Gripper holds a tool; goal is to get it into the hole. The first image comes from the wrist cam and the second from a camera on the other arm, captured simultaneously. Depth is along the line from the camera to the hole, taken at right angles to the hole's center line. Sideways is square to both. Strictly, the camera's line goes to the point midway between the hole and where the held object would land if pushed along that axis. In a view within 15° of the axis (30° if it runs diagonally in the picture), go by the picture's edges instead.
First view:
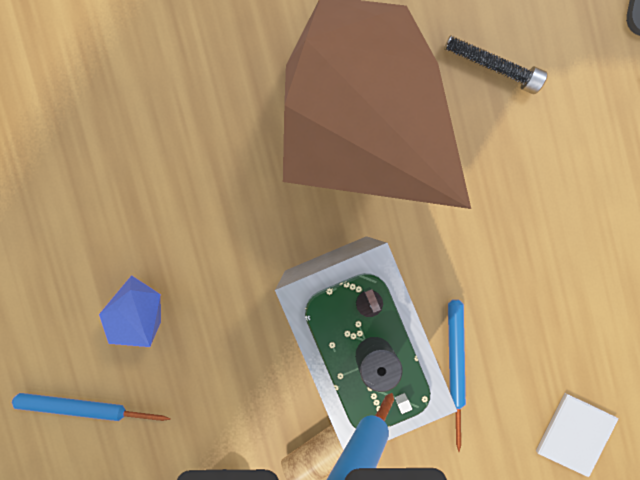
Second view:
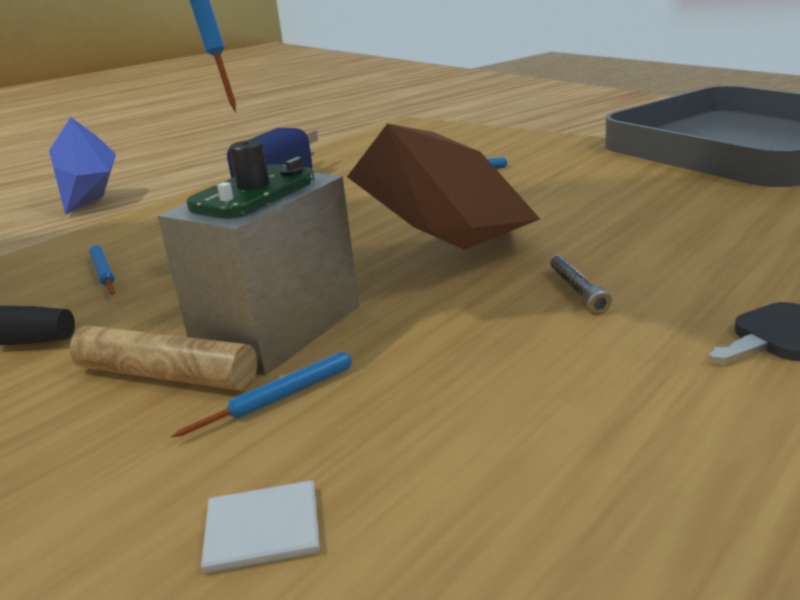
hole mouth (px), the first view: (381,371)
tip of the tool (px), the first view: (391,393)
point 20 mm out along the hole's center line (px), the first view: (395,401)
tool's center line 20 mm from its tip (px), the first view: (373,430)
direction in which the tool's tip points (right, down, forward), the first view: [0.32, -0.05, 0.95]
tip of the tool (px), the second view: (235,112)
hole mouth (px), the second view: (245,143)
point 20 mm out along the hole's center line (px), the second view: (234,81)
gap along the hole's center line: 11 mm
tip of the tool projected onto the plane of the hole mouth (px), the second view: (241,145)
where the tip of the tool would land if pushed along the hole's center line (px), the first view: (384,378)
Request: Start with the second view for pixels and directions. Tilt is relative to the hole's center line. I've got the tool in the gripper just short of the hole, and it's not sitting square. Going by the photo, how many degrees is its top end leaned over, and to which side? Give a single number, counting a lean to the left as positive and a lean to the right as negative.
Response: 7.6°
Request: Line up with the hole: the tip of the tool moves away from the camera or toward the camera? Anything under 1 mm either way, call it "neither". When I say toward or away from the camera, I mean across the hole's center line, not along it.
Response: away
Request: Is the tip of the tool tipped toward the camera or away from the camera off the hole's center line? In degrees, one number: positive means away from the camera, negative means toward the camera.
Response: -18.4
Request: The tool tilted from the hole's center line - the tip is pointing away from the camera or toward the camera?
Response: toward
